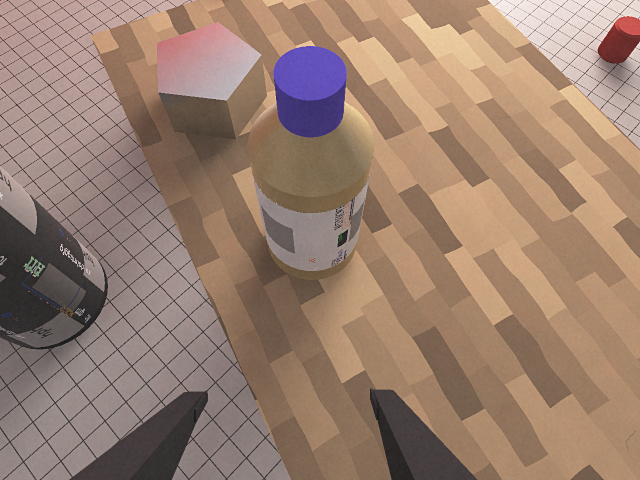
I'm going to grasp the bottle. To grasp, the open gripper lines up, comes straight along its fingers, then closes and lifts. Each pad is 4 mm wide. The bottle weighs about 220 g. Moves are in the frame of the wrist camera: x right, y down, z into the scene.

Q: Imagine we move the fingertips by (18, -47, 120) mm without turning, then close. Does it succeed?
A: No.

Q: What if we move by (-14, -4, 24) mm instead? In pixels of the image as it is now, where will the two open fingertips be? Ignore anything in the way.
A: (186, 365) and (327, 364)

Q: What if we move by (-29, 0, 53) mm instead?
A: (172, 357) and (294, 355)

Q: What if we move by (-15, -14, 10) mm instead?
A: (173, 349) and (326, 348)
